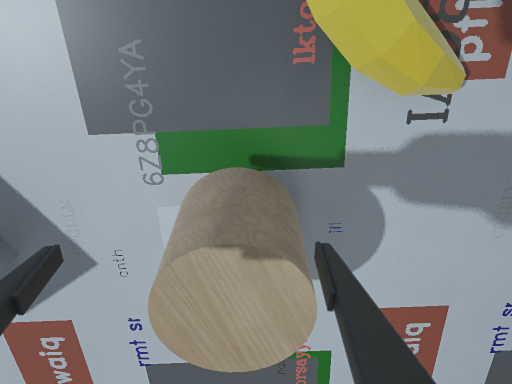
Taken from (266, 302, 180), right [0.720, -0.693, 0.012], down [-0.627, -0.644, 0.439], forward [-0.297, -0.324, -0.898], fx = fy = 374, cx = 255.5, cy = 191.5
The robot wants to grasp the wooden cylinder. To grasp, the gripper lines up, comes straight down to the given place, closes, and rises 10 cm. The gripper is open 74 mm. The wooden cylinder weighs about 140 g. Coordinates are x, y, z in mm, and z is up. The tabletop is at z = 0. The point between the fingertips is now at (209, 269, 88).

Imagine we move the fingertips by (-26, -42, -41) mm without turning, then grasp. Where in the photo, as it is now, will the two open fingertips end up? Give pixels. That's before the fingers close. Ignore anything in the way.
(151, 286) and (315, 284)

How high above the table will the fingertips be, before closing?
47 mm

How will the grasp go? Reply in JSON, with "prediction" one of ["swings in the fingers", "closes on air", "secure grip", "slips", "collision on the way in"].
{"prediction": "secure grip"}

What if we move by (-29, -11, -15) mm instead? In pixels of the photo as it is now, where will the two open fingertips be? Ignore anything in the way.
(62, 292) and (267, 290)

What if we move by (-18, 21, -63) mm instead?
(63, 164) and (231, 163)

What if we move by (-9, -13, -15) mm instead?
(99, 263) and (312, 261)

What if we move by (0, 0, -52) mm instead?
(118, 179) and (295, 178)
